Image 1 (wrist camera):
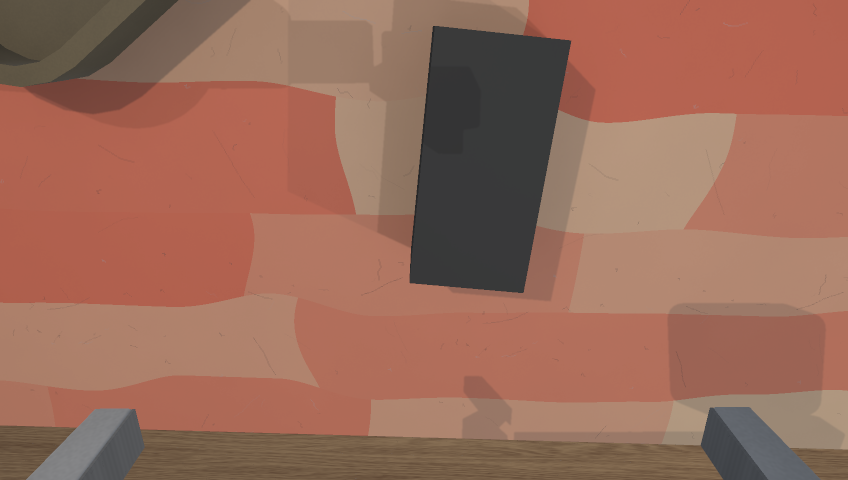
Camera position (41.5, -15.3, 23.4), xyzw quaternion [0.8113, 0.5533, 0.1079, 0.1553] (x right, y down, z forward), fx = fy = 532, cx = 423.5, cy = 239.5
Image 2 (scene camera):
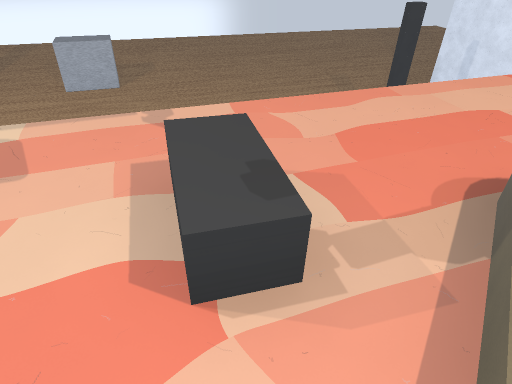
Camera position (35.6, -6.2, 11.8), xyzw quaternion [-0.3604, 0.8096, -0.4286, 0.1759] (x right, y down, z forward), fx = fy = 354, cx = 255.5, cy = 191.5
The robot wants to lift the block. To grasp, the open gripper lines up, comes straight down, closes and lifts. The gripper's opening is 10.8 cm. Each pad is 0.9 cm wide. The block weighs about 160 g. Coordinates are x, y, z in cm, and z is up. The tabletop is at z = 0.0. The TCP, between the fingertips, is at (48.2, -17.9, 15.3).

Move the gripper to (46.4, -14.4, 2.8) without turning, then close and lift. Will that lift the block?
Yes

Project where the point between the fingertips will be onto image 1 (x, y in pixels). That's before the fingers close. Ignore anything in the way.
(488, 144)

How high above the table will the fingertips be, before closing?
2.8 cm

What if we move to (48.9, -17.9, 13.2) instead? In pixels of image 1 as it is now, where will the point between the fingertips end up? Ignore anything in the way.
(434, 389)

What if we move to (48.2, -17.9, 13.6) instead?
(422, 375)
